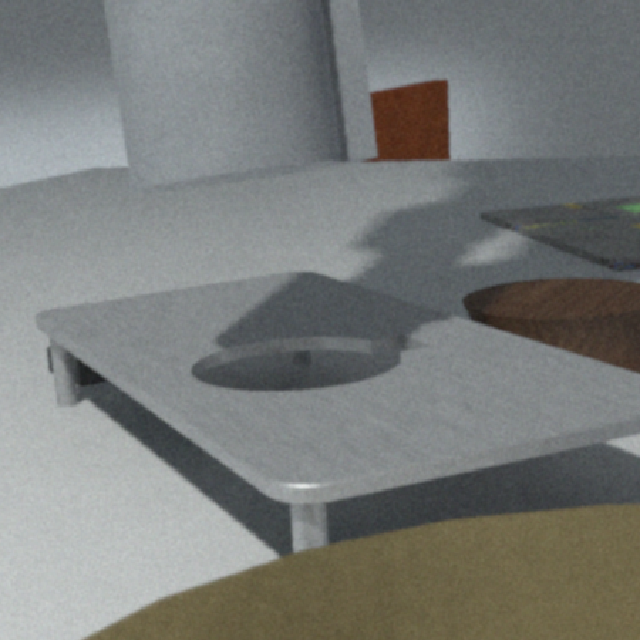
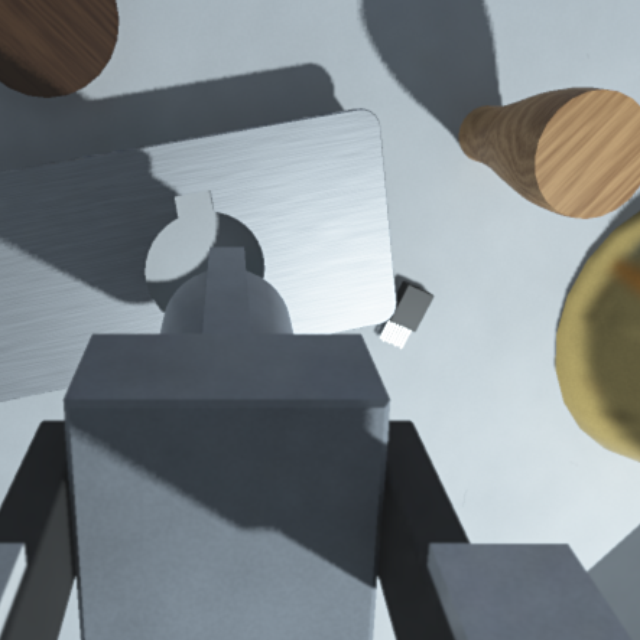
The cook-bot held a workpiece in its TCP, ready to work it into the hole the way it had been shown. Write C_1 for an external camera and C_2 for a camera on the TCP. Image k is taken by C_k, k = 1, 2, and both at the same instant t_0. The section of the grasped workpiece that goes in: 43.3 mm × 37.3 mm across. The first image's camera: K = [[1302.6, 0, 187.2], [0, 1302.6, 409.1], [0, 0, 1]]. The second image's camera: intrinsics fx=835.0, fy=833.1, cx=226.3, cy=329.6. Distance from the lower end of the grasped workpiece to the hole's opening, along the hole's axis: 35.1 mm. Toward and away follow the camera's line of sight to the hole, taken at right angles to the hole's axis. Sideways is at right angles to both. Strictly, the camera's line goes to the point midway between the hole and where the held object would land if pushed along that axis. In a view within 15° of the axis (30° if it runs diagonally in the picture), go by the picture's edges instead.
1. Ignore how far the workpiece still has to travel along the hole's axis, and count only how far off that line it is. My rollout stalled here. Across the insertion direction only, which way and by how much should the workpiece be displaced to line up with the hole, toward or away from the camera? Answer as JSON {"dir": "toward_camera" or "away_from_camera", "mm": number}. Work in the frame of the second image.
{"dir": "toward_camera", "mm": 8}
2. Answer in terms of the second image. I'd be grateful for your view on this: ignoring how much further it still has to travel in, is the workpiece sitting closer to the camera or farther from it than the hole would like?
farther
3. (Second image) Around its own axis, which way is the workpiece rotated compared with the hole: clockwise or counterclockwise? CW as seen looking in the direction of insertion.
clockwise
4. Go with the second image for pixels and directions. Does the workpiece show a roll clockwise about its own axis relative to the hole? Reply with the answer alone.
yes
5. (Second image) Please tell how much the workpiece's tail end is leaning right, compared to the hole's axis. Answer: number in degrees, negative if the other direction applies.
-9
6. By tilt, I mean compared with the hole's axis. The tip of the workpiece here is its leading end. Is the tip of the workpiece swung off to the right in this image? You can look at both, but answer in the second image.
Yes.
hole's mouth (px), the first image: [295, 362]
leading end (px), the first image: [236, 177]
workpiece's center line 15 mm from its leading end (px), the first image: [224, 91]
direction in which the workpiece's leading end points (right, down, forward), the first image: [0.14, 0.98, 0.12]
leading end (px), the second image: [226, 330]
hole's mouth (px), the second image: [205, 271]
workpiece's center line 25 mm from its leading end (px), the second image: [226, 362]
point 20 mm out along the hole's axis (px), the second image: [215, 287]
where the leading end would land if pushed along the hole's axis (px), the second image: [208, 297]
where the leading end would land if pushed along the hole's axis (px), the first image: [250, 369]
